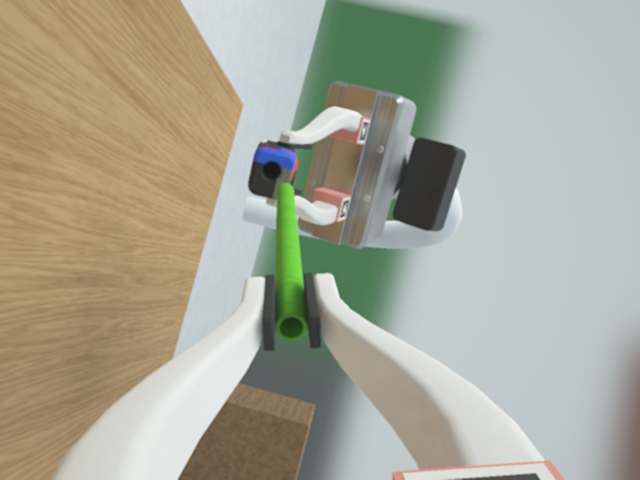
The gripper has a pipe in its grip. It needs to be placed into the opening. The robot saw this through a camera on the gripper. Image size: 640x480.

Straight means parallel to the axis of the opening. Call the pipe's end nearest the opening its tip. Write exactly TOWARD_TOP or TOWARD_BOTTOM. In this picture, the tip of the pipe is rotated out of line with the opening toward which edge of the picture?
TOWARD_TOP
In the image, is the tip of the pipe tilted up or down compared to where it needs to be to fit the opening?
up
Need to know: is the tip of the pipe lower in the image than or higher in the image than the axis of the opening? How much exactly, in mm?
lower, 6.6 mm
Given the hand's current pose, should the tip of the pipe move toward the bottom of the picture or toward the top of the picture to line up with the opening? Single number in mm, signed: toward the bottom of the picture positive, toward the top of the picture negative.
-6.6
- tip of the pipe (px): (285, 191)
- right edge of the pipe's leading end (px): (293, 191)
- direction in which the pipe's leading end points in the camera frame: [-0.07, -0.36, 0.93]
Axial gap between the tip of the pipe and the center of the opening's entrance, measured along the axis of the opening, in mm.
Unclear when looking along the axis: probably 8 to 35 mm. A side view would help.
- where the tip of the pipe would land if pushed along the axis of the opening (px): (284, 184)
